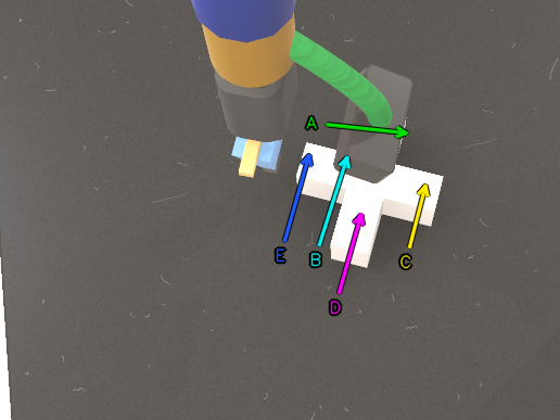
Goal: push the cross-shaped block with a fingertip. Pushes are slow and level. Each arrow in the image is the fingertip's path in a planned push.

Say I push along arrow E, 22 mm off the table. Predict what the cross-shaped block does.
It slides, and turns clockwise by about 25° (seen from above).

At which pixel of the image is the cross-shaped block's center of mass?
(369, 184)

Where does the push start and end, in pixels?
From (284, 240) to (309, 155)
